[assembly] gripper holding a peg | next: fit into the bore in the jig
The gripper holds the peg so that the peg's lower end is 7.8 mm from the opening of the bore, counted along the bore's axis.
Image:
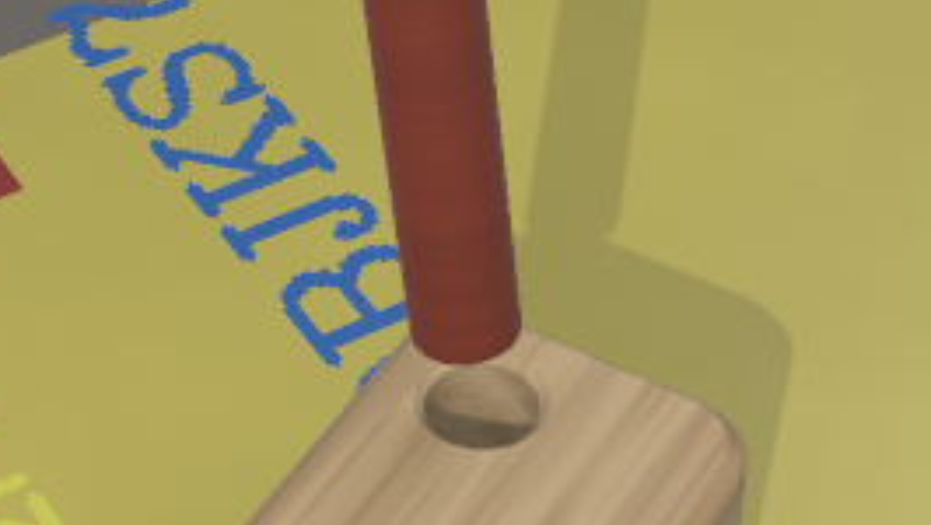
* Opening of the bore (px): [482, 399]
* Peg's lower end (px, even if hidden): [466, 333]
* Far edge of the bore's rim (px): [483, 357]
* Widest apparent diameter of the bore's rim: 117 px
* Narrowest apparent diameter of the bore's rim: 85 px
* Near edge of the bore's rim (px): [481, 442]
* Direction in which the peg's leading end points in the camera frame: [0.14, 0.76, 0.64]
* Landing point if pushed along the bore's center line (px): [465, 389]
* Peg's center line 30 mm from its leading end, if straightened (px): [471, 101]
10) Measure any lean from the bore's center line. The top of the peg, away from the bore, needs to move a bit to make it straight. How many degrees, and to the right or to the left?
6° to the right
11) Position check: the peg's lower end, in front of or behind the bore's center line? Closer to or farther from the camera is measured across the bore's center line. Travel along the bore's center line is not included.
Behind
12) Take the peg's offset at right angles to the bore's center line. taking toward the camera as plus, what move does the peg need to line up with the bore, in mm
+1 mm
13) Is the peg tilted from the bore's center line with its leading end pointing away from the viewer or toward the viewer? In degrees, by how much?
0°
